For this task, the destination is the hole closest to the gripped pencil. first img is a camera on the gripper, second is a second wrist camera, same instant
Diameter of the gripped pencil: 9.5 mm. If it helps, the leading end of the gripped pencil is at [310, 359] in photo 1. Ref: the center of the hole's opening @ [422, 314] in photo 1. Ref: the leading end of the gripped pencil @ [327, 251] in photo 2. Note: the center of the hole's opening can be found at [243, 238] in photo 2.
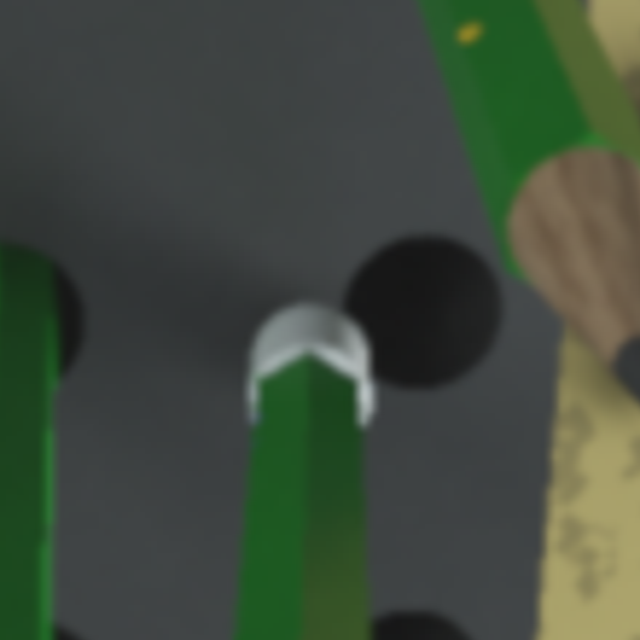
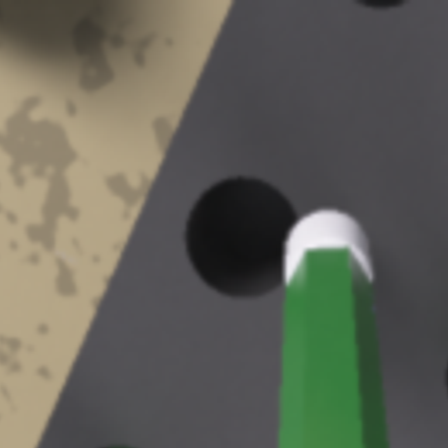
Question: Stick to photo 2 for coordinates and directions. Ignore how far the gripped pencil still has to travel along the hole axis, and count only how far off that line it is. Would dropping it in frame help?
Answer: No

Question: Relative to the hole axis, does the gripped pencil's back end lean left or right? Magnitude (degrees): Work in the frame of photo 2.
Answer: right, 1 degree

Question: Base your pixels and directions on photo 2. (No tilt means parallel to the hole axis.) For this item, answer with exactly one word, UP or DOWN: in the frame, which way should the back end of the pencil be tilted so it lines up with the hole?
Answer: UP

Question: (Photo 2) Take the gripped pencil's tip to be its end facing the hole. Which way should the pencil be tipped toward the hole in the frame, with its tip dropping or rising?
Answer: dropping

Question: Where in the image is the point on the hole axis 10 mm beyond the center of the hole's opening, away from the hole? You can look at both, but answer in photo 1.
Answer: [435, 365]

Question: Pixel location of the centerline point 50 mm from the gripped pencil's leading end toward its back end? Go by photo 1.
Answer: [304, 581]

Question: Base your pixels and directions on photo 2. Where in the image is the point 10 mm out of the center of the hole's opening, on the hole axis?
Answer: [239, 248]

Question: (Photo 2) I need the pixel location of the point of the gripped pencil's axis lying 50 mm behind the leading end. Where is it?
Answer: [332, 401]

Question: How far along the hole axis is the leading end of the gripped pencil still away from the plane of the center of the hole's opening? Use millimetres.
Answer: 1.1 mm

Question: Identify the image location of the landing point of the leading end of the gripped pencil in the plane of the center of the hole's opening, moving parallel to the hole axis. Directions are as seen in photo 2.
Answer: [327, 250]

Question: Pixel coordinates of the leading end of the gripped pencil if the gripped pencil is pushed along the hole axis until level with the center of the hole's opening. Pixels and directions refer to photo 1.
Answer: [309, 353]
